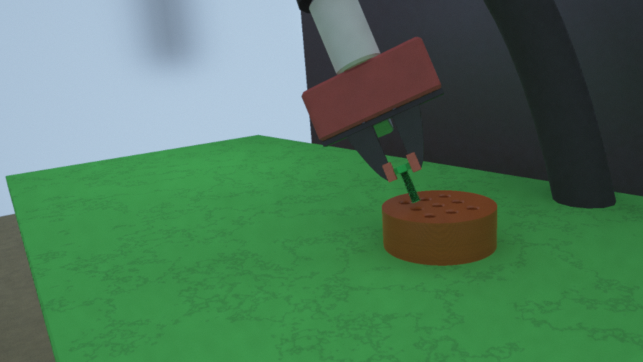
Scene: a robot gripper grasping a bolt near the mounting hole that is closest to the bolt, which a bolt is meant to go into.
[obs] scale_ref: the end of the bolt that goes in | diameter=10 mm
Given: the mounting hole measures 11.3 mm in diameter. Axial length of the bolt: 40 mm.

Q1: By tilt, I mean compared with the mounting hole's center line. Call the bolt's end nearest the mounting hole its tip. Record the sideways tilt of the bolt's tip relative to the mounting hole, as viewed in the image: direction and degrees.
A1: Right, 21°
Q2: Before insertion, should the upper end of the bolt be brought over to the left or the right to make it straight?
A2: right
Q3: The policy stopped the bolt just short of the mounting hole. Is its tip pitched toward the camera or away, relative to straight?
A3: Its tip is pitched toward the camera.
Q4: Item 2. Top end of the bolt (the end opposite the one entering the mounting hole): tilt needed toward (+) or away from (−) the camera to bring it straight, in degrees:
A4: 11°
